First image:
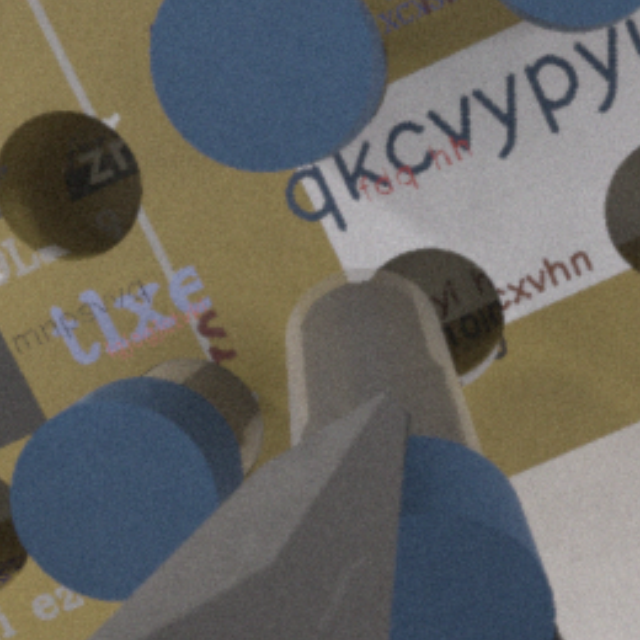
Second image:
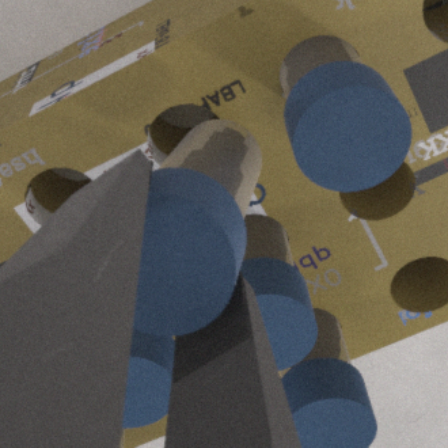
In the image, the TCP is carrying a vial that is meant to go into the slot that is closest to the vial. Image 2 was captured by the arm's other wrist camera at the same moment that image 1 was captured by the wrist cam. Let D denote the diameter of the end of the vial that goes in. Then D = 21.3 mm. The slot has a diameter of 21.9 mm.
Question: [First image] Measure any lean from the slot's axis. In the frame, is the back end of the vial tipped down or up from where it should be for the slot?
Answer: down

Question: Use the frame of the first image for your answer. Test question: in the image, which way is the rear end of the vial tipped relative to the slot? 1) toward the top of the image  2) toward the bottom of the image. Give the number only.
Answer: 2

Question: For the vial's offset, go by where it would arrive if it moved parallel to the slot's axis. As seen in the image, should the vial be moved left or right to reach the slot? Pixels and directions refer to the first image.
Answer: Right

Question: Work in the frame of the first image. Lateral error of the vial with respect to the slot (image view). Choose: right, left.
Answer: Left

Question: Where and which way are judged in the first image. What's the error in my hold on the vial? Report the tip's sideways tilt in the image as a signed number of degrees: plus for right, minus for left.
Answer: -11°

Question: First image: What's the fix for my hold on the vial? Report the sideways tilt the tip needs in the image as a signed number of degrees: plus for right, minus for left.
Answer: 11°
